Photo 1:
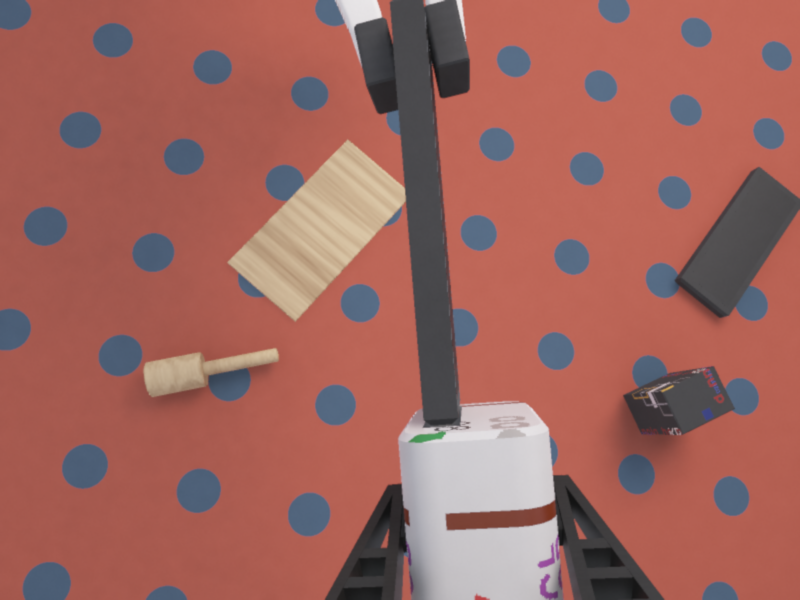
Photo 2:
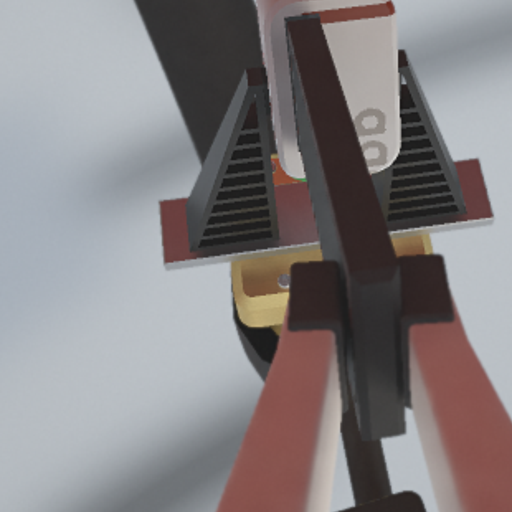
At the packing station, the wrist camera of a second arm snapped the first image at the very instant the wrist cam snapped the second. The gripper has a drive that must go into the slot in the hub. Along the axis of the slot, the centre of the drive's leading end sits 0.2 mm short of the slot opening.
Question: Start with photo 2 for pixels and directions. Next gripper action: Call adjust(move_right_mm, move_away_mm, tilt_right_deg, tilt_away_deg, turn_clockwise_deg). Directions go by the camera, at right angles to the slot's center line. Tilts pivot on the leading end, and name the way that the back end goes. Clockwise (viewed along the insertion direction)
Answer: adjust(0.0, 0.0, 0, 0, 0)
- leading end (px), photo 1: (444, 415)
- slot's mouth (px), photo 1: (444, 415)
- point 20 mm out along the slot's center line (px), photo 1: (437, 333)
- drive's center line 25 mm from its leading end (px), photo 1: (436, 311)
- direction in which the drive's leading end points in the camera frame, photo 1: [0.08, 1.00, -0.04]
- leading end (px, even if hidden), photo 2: (308, 85)
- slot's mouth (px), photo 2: (308, 85)
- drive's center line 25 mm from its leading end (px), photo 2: (322, 137)
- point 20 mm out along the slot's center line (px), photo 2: (319, 126)
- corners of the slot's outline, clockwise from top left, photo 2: (284, 17), (319, 13), (330, 147), (298, 151)
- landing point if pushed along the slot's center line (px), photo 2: (308, 85)
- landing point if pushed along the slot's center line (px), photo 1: (444, 415)
